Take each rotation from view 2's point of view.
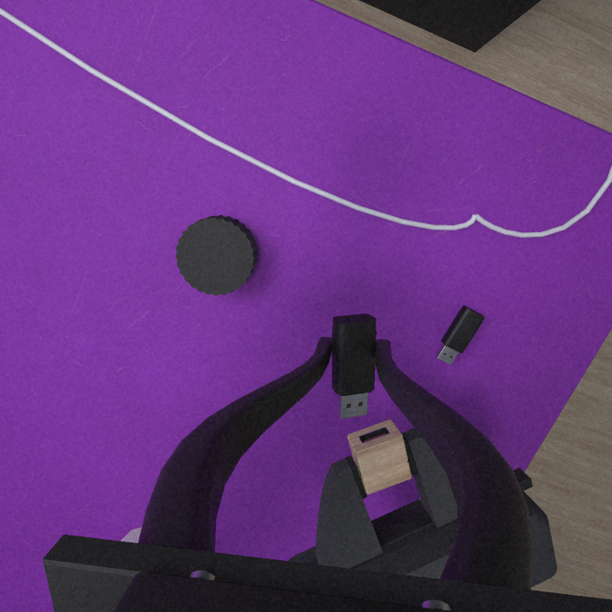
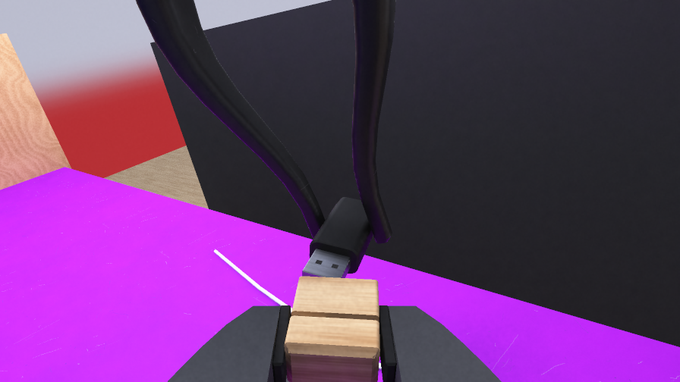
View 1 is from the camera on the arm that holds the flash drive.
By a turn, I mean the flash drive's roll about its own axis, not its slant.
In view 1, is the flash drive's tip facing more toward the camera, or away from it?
Away
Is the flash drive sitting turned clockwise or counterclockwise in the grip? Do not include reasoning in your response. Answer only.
Clockwise
